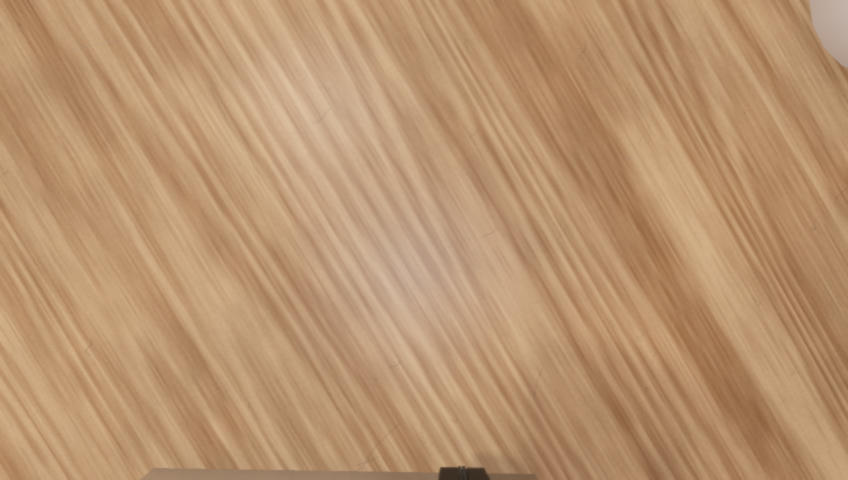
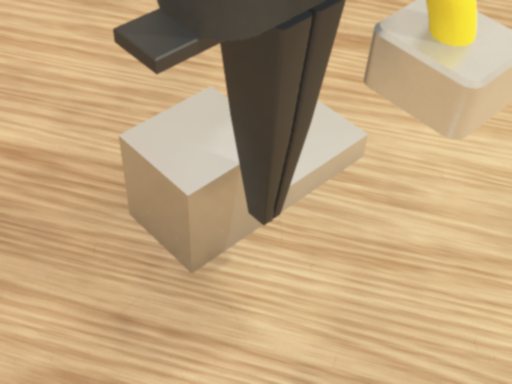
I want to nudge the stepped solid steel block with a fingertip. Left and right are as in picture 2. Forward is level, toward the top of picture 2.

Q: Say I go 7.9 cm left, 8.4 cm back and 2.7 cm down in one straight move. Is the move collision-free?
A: Yes
